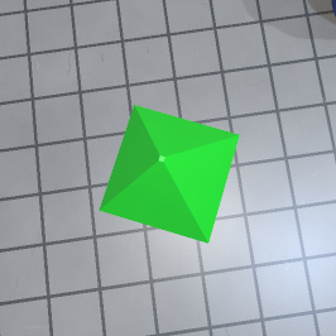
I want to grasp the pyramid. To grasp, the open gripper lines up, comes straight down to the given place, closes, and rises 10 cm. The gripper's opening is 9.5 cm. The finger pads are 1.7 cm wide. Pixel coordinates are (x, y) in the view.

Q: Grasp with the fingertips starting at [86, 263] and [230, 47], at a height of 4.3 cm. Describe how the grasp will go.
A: The fingers miss it, and close on air.
